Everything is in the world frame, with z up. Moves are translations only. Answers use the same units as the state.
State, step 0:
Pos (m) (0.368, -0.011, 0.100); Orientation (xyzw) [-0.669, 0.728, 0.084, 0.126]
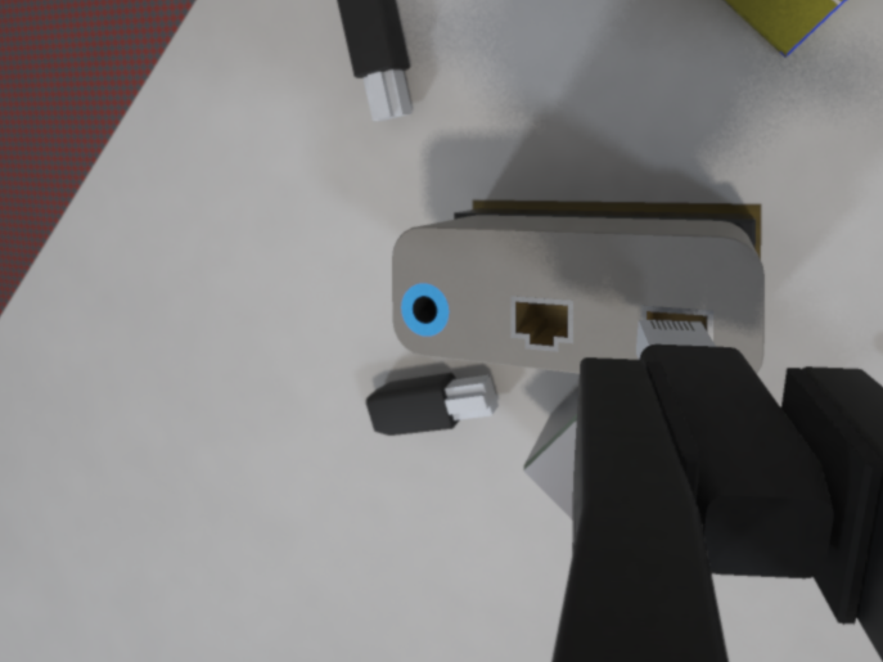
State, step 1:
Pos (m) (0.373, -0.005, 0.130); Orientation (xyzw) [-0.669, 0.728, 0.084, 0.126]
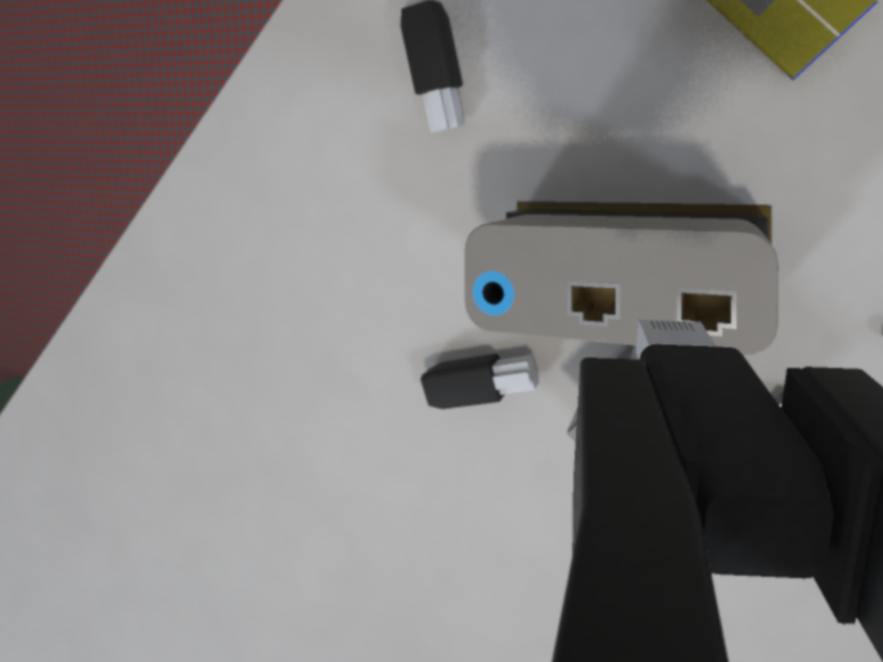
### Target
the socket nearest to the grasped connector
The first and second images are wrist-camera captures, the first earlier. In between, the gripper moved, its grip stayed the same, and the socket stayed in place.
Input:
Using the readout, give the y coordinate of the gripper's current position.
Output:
-0.005 m

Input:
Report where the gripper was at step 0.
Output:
(0.368, -0.011, 0.100)
